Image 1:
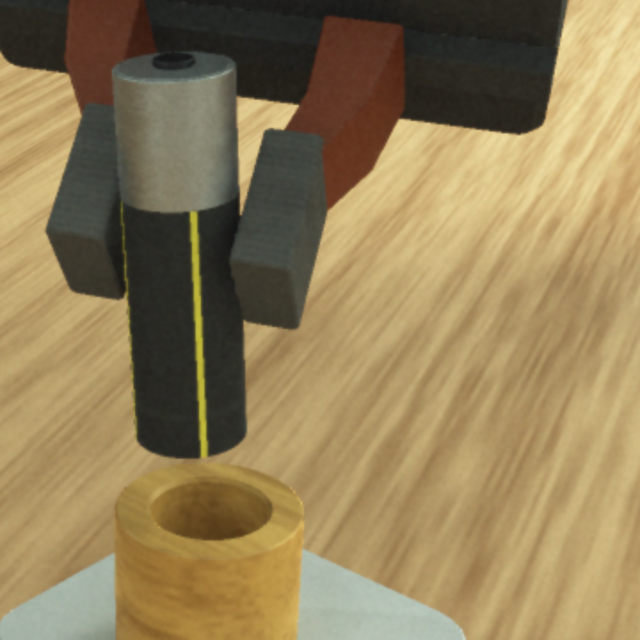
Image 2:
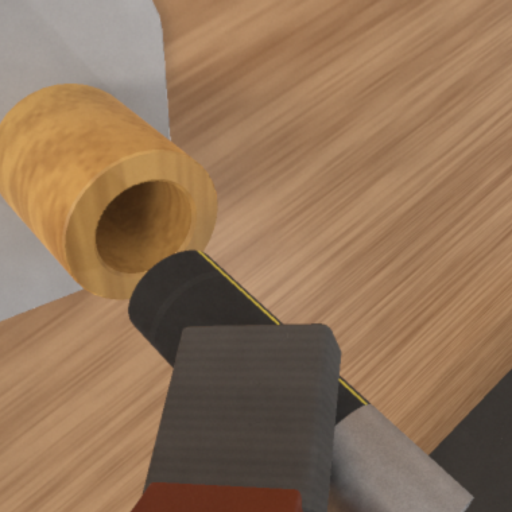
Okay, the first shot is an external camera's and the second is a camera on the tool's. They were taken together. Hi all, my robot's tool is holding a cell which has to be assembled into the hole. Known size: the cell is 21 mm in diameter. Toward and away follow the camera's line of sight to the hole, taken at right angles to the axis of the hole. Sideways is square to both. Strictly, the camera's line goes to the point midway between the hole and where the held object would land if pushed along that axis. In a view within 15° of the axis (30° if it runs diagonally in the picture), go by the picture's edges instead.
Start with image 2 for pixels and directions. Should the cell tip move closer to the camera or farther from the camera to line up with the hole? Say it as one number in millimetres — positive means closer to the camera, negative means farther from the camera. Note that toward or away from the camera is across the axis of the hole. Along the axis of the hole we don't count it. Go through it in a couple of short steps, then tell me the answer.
Image 2: tip at (173, 291), hole at (148, 231)
Image 1: tip at (191, 434), hole at (209, 507)
Let g be the gap along the axis, d the offset away from image 2's camera, and s the offset downward in image 2
s ≈ 5.5 mm
In image 2 it looks 11.8 mm out along the axis: 0.69 g + 0.72 d - 0.02 s = 11.8
In image 1 it looks -3.9 mm across the axis (right is positive): -0.99 d + 0.17 s = -3.9
Solving: g = 12.2 mm, d = 4.9 mm
Answer: 4.9
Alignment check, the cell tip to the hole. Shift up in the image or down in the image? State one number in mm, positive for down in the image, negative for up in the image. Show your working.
Tip at (173, 291), hole at (148, 231)
Gap along the axis ≈ 12.1 mm
Pushed straight in, it lands at (142, 260)
Its miss has a component of 25.7 px down in the image
Scale that way ≈ 4.71 px/mm
Offset = 25.7 / 4.71 = 5.5 mm
Answer: -5.5
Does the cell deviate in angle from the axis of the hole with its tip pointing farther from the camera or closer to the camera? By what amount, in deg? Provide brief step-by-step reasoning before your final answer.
If it were straight, the cell would be seen about 50° from end-on
It's seen about 53° from end-on
Its back end leans 53 - 50 = 3° farther from the camera, so its tip points closer to the camera
Answer: 3 deg closer
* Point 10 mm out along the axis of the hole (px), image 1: (210, 460)
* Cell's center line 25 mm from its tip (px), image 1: (185, 311)
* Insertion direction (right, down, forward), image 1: [-0.01, 0.90, 0.44]
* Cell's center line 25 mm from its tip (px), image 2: (250, 368)
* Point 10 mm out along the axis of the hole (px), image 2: (175, 256)
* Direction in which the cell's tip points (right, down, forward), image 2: [-0.70, -0.61, 0.37]
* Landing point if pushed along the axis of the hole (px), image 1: (189, 490)
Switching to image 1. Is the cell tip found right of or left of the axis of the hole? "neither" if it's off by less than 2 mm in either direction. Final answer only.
Left
